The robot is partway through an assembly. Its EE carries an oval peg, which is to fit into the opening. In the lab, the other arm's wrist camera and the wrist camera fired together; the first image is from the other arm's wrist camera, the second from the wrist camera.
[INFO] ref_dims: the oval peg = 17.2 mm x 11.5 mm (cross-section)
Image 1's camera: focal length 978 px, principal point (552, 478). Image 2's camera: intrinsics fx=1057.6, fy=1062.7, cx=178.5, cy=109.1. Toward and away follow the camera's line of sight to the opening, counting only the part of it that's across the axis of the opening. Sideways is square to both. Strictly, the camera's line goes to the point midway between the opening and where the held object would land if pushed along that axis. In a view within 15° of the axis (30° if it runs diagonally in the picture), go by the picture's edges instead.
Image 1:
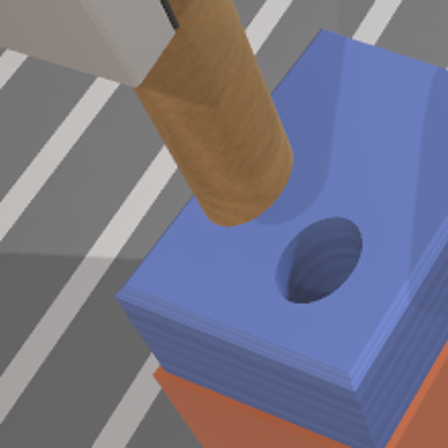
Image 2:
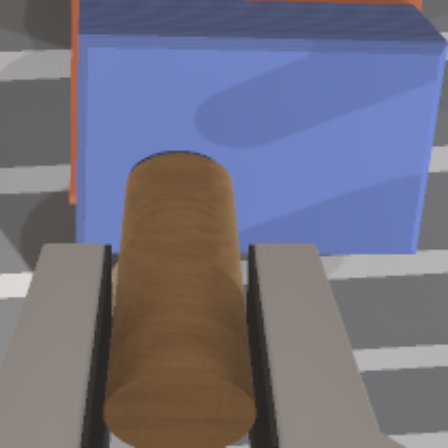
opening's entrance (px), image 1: (319, 259)
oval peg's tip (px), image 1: (247, 177)
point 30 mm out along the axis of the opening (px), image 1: (268, 108)
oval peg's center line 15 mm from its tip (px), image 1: (209, 99)
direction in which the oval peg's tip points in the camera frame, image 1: [0.03, 0.37, 0.93]
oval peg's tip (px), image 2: (179, 185)
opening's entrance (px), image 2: (177, 180)
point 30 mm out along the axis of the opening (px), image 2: (191, 270)
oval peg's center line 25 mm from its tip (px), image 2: (179, 268)
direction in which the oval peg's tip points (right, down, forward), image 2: [0.00, -0.39, 0.92]
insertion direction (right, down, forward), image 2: [-0.07, -0.39, 0.92]
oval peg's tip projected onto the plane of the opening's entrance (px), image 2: (173, 144)
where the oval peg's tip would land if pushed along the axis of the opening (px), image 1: (276, 249)

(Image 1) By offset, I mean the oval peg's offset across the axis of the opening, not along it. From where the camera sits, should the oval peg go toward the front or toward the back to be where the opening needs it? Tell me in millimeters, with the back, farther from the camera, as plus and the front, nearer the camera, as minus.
-4.3 mm

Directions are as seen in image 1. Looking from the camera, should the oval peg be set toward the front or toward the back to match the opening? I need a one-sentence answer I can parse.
It should be set toward the front.

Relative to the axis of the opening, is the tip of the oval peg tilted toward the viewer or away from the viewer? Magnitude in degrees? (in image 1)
3° away

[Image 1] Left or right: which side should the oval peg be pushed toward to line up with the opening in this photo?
right

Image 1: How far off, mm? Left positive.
5.6 mm

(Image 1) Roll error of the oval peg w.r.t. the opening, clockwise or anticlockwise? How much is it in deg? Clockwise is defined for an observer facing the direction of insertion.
3° anticlockwise
